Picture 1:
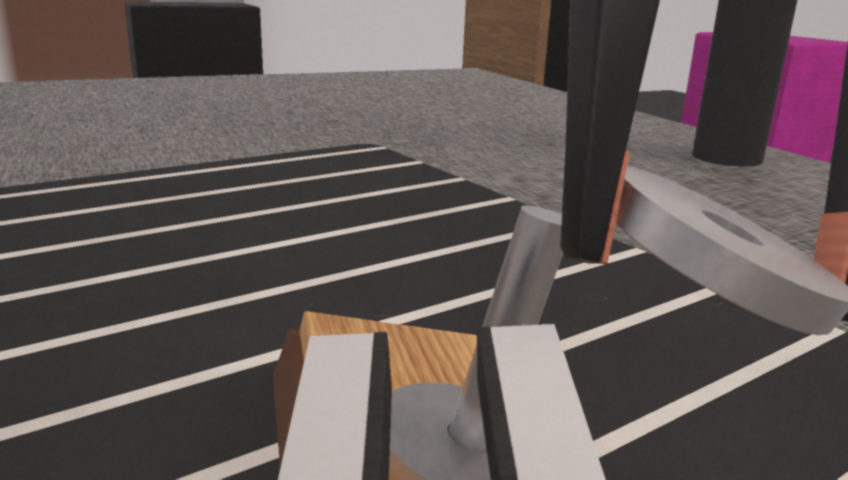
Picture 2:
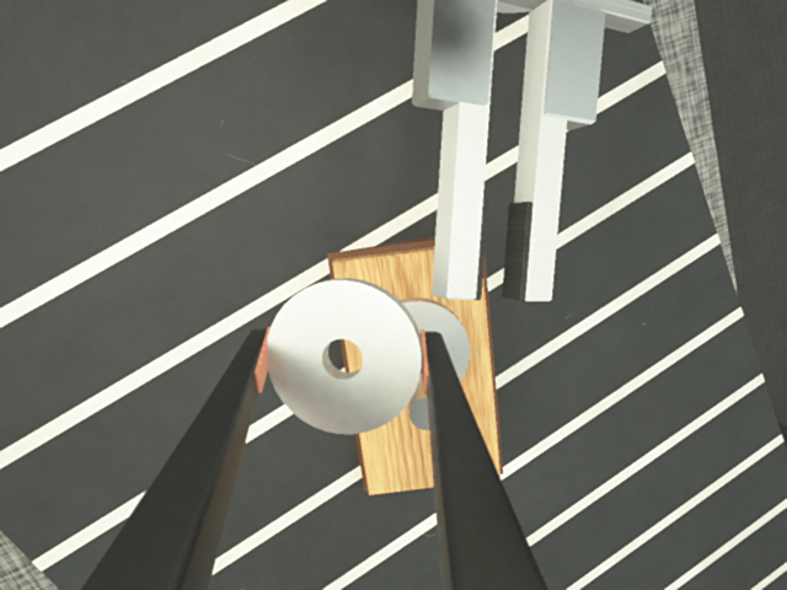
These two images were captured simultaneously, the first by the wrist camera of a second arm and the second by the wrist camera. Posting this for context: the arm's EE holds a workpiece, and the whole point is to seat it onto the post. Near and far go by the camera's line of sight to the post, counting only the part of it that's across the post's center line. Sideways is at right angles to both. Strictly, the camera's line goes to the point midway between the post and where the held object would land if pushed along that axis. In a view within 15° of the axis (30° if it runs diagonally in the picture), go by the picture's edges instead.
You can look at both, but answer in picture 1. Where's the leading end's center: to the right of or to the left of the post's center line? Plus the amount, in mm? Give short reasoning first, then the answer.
Leading end at (710, 260), post at (547, 215)
Gap along the axis ≈ 4.1 mm
Pushed straight on, it lands at (702, 280)
Its miss has a component of 167.2 px right
Scale that way ≈ 5.27 px/mm
Offset = 167.2 / 5.27 = 31.7 mm
Answer: 31.7 mm right

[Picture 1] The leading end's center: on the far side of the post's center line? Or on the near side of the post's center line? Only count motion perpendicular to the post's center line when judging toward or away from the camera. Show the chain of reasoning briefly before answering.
Picture 1: leading end at (710, 260), post at (547, 215)
Picture 2: leading end at (347, 352), post at (426, 414)
Let g be the gap along the axis, d the offset away from picture 1's camera, and s the offset to the right in picture 1
s ≈ 31.7 mm
In picture 1 it looks 1.5 mm out along the axis: 0.98 g + 0.21 d - 0.02 s = 1.5
In picture 2 it looks -21.3 mm out along the axis: 0.46 g + 0.71 d - 0.54 s = -21.3
Solving: g = 4.0 mm, d = -8.5 mm
Answer: near side

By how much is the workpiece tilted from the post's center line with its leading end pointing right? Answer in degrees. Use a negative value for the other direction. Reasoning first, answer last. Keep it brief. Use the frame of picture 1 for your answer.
Leading end at (710, 260)
10 mm back along its center line: (741, 213)
If it were straight, that would be at (732, 209)
The difference has a component of 10.6 px right
At about 5.99 px/mm, that's 10.6 / 5.99 = 1.8 mm
Its back end leans asin(1.8 / 10) = 10° that way, so its leading end points left
Answer: -10

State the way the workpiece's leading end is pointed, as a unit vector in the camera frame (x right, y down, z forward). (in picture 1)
[-0.42, 0.84, 0.34]

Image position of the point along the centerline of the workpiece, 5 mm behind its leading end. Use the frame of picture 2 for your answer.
(343, 357)

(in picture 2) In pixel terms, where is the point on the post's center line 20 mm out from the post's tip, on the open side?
(432, 447)

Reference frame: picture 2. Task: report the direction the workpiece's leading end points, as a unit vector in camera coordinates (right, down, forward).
[0.13, -0.15, 0.98]

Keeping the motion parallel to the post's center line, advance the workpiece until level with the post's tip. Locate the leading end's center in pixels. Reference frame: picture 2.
(348, 348)

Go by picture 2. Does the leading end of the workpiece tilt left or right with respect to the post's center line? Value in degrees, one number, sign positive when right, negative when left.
9

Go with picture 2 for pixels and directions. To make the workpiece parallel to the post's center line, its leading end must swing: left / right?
left
